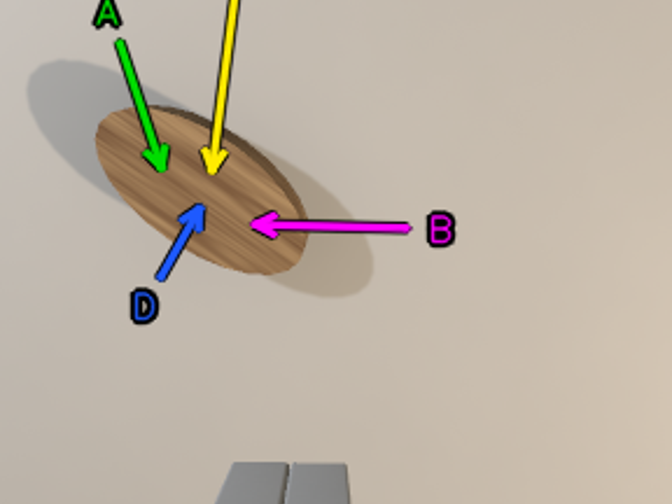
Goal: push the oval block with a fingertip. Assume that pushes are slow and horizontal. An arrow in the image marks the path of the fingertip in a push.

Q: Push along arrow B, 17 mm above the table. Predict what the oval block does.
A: It slides, and turns clockwise by about 15° (seen from above).
